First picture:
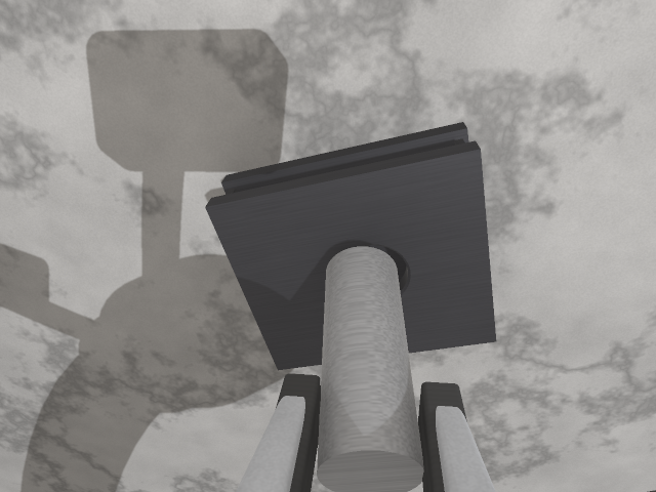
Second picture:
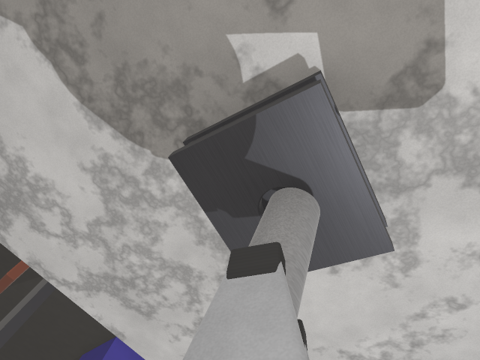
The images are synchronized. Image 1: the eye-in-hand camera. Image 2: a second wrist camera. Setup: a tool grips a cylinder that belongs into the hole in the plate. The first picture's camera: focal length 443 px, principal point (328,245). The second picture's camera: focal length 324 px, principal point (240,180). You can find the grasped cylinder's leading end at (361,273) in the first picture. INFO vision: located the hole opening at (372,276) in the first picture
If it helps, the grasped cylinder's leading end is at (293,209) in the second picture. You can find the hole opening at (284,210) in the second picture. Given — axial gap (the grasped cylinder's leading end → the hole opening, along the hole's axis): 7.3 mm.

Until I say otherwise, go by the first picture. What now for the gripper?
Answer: Swing the cylinder's back end 7.5° nearer to the camera, pivoting on its tip. Move the cylinder 4.1 mm to the right and 6.5 mm further from the camera. Then guide it straight in.
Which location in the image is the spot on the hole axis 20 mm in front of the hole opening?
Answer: (373,309)
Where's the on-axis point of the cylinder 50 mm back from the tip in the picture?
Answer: (366,394)
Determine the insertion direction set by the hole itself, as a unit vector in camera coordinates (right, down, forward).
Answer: [0.07, -0.53, 0.84]
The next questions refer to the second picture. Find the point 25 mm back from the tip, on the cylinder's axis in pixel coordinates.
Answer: (282,242)
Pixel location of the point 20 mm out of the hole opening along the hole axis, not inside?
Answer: (280,232)
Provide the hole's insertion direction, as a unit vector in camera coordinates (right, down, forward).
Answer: [0.22, -0.47, 0.85]
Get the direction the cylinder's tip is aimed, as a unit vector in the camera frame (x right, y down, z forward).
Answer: [0.33, -0.52, 0.79]
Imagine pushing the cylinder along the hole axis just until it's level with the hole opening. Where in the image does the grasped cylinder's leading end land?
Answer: (294,201)
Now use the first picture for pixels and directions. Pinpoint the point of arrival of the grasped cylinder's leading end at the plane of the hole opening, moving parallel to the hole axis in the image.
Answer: (361,262)
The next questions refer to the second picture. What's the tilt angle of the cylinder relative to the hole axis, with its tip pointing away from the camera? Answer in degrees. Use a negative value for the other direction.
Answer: -4.5
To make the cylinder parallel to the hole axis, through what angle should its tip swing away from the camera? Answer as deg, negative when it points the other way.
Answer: 4.5
